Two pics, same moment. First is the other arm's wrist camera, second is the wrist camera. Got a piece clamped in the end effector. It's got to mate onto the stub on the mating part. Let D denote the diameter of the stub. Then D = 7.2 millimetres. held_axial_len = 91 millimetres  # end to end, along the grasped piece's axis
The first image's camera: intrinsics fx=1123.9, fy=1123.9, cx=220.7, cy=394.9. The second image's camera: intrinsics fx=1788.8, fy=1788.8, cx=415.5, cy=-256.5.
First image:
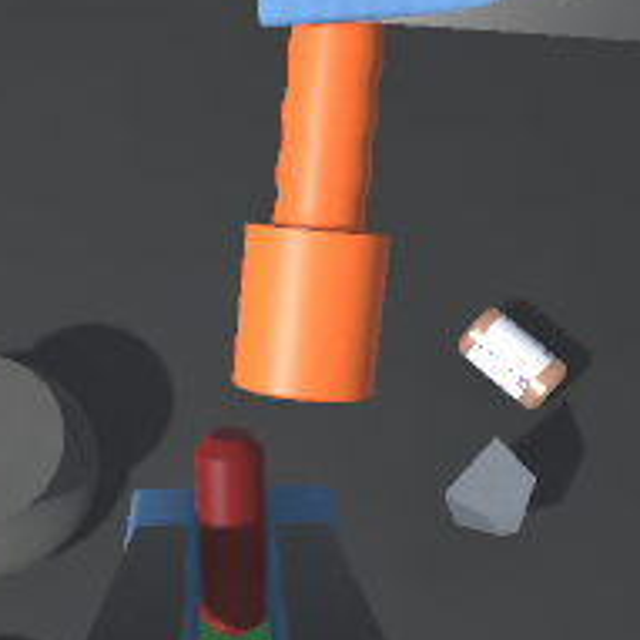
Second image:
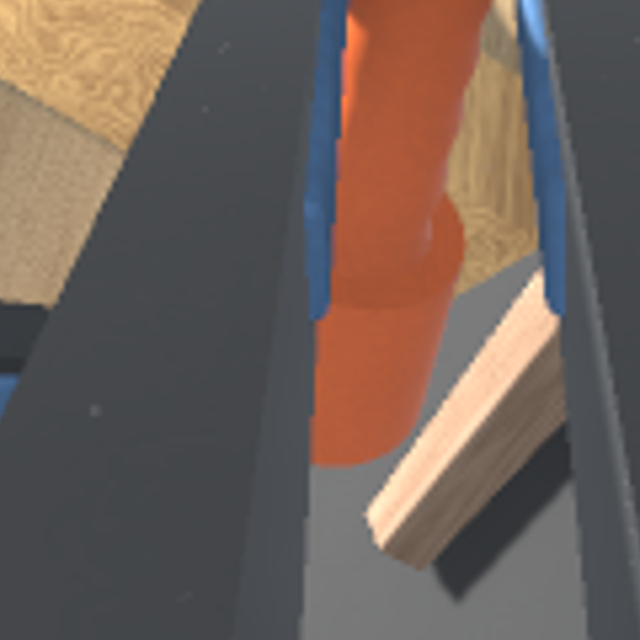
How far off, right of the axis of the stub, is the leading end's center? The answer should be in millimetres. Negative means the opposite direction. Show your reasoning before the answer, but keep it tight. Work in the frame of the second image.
Leading end at (326, 384), stub at (208, 324)
Gap along the axis ≈ 1.5 mm
Pushed straight on, it lands at (326, 398)
Its miss has a component of 117.4 px right
Scale that way ≈ 12.7 px/mm
Offset = 117.4 / 12.7 = 9.2 mm
=> 9.2
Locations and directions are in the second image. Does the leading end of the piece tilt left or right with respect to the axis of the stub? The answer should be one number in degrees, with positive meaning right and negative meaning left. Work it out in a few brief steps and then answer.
Leading end at (326, 384)
30 mm back along its center line: (394, 93)
If it were straight, that would be at (332, 58)
The difference has a component of 60.4 px right
At about 14.46 px/mm, that's 60.4 / 14.46 = 4.2 mm
Its tail end leans asin(4.2 / 30) = 8° that way, so its leading end points left
=> -8
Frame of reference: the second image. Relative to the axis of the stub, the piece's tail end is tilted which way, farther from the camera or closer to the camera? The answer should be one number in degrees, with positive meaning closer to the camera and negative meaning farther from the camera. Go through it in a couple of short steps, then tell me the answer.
Leading end at (326, 384)
30 mm back along its center line: (394, 93)
If it were straight, that would be at (332, 58)
The difference has a component of 30.2 px closer to the camera
At about 8.55 px/mm, that's 30.2 / 8.55 = 3.5 mm
Its tail end leans asin(3.5 / 30) = 7° that way, so its leading end points farther from the camera
=> 7
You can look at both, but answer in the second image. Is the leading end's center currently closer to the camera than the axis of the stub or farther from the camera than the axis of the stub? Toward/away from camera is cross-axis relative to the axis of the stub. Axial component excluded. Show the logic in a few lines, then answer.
The second image: leading end at (326, 384), stub at (208, 324)
The first image: leading end at (302, 388), stub at (229, 434)
Let g be the gap along the axis, d the offset away from the second image's camera, and s the offset to the right in the second image
s ≈ 9.2 mm
In the second image it looks -4.8 mm out along the axis: 0.73 g + 0.68 d - 0.03 s = -4.8
In the first image it looks 8.0 mm across the axis (right is positive): -1.0 d - 0.04 s = 8.0
Solving: g = 1.6 mm, d = -8.4 mm
=> closer
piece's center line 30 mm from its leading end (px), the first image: (330, 102)
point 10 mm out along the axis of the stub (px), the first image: (227, 338)
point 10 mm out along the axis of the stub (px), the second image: (206, 226)
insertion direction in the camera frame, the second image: [-0.03, 0.91, 0.42]
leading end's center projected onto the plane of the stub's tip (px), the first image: (302, 401)
